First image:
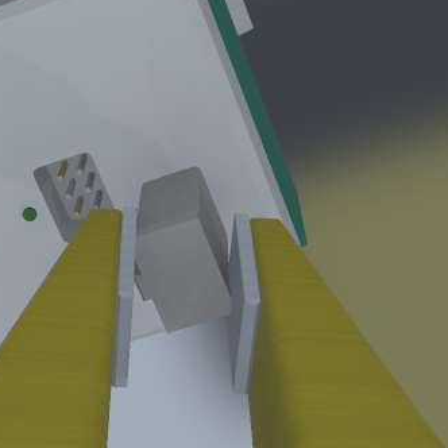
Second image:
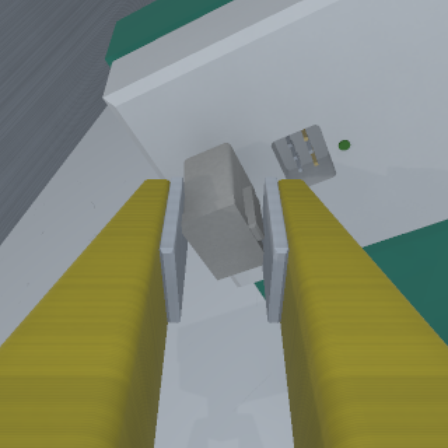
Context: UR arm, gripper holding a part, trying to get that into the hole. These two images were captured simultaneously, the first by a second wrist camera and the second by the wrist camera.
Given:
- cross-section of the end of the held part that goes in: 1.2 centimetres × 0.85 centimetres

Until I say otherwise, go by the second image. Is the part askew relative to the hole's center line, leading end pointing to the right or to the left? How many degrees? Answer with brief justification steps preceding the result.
Leading end at [220, 176]
10 mm back along its center line: [223, 214]
If it were straight, that would be at [223, 214]
The difference has a component of 0.2 px to the left
At about 6.29 px/mm, that's 0.2 / 6.29 = 0.0 mm
Its back end leans asin(0.0 / 10) = 0° that way
So: 0°

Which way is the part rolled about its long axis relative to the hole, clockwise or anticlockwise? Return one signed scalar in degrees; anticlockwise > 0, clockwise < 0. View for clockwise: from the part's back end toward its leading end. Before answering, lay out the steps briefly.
Across its leading end, its midline runs from [198, 184] to [243, 167]
Matched to the hole, that would run from [198, 184] to [243, 167]
So it's rolled about 0°
So: 0

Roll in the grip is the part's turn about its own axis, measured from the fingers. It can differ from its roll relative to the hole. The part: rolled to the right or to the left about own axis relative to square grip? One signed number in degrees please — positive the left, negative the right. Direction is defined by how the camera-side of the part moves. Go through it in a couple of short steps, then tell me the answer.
Across its leading end, its midline runs from [198, 184] to [243, 167]
Square in the fingers, that would run from [196, 176] to [245, 175]
So it's rolled about 25° to the left
So: 25

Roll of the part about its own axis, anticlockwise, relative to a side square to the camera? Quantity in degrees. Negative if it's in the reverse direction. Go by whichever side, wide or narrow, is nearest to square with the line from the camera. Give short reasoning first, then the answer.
Across its leading end, its midline runs from [198, 184] to [243, 167]
Square to the camera, that would run from [196, 177] to [245, 174]
So it's rolled about 22° anticlockwise
So: 22
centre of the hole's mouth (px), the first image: [76, 198]
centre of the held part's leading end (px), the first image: [184, 211]
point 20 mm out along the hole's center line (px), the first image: [55, 274]
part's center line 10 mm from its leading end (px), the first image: [183, 248]
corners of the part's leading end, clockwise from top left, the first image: [139, 183], [198, 163], [229, 239], [171, 257]
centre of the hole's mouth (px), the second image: [304, 160]
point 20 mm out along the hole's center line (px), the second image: [328, 239]
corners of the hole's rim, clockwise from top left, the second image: [269, 143], [318, 123], [337, 175], [292, 192]
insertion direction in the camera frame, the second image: [-0.05, -0.70, 0.71]
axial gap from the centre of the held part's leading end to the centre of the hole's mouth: 2.9 mm
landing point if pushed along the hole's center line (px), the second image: [219, 166]
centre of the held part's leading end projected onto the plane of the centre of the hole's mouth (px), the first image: [185, 201]

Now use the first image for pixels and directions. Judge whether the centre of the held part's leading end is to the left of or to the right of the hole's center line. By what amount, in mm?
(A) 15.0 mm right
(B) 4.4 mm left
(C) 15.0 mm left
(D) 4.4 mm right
A

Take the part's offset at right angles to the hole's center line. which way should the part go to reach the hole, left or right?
left
